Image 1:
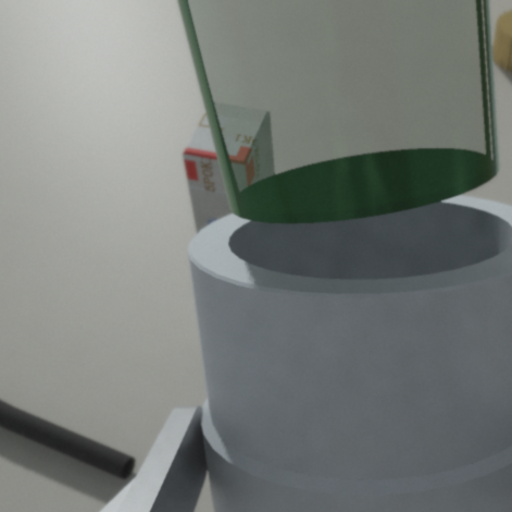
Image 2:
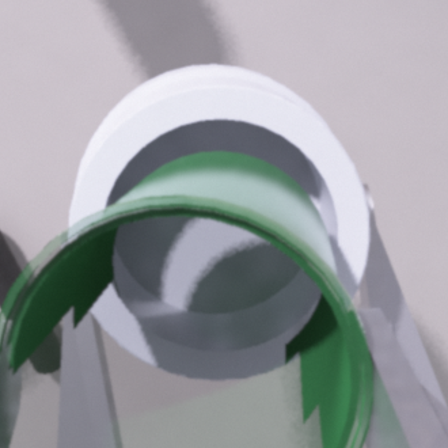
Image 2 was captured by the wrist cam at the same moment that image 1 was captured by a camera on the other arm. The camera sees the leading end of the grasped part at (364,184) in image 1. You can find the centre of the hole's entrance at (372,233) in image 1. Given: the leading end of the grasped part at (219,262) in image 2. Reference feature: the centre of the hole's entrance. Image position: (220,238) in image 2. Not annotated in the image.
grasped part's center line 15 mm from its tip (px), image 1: (347,75)
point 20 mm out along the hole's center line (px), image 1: (367,94)
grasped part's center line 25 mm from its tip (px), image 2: (206,300)
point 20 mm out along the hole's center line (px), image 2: (225,263)
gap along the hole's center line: 8 mm
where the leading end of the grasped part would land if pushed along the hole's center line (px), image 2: (217,252)
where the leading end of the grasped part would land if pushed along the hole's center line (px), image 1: (366,238)
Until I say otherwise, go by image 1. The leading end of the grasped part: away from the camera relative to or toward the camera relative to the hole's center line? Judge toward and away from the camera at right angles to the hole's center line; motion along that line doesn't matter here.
toward
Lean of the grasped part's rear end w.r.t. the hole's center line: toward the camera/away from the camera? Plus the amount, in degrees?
away, 1°
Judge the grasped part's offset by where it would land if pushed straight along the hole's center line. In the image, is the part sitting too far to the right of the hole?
No
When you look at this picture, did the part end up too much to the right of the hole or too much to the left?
left
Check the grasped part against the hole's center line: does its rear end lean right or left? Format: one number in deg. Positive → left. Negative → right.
7
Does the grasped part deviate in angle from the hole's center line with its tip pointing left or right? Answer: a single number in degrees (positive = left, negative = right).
-7
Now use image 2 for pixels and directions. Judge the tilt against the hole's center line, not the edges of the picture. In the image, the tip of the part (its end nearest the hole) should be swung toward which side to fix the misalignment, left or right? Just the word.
left
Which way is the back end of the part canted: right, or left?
It's canted left.
